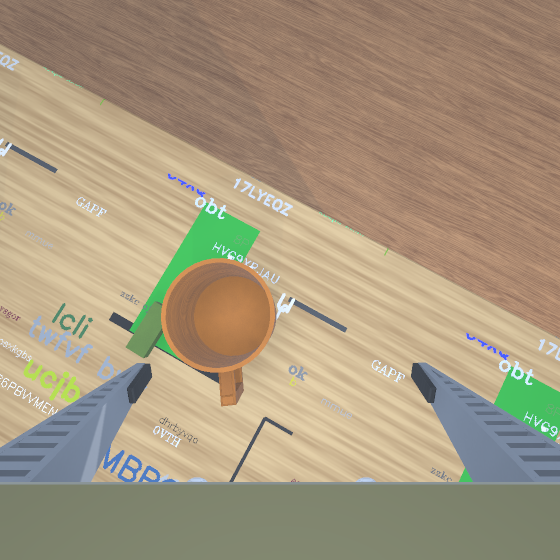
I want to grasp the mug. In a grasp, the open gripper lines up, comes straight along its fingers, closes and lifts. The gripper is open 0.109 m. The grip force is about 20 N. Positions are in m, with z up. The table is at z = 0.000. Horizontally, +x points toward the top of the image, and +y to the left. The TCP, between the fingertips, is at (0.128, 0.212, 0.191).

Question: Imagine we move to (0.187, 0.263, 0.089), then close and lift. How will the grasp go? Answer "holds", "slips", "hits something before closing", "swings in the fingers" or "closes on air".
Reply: closes on air

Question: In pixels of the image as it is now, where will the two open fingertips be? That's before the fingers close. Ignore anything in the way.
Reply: (142, 269) and (286, 269)

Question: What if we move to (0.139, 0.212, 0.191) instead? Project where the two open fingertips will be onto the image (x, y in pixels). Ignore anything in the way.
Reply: (153, 343) and (409, 343)

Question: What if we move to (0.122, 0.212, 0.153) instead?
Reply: (180, 370) and (382, 370)
